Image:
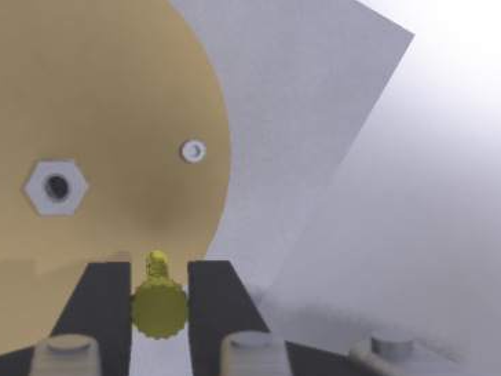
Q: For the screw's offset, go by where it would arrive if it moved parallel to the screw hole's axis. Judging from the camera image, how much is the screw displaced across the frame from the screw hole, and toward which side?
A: 20 mm toward the right

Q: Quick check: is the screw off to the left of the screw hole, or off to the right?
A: It's off to the right.

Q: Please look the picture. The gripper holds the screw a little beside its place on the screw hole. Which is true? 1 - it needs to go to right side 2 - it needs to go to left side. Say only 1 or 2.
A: 2

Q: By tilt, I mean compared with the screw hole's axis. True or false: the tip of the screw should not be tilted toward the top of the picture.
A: True

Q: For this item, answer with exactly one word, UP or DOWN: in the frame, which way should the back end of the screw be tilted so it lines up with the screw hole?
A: UP

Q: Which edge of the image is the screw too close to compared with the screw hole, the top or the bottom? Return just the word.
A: bottom

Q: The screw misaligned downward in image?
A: Yes

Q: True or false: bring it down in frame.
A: False
